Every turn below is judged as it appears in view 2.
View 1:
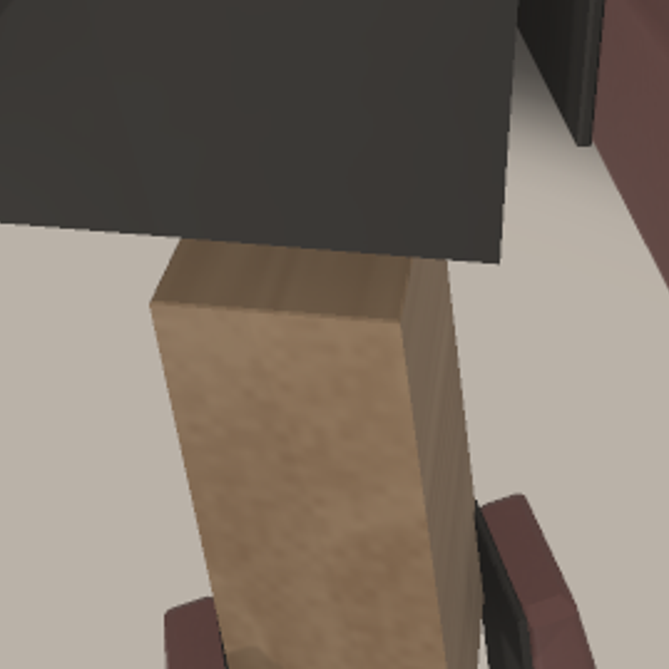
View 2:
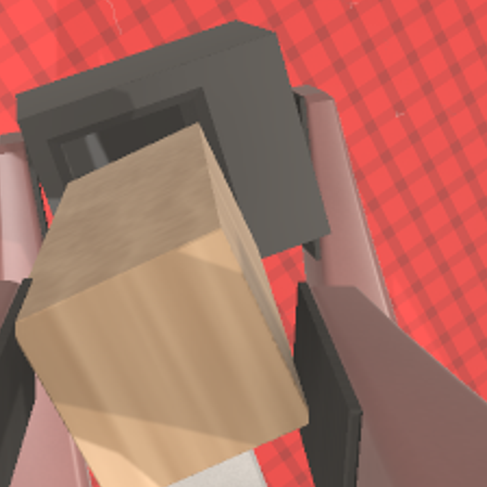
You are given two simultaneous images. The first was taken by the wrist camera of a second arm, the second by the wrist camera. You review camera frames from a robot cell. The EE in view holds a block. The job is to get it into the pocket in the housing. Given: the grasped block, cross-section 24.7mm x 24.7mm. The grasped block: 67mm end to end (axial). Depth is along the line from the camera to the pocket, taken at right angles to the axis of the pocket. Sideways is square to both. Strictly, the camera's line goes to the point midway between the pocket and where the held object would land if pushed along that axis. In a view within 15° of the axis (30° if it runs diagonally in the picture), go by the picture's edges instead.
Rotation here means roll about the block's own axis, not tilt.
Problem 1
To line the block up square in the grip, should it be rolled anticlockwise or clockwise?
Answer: clockwise
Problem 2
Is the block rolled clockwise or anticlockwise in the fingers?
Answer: anticlockwise
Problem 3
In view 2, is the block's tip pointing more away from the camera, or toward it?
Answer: away
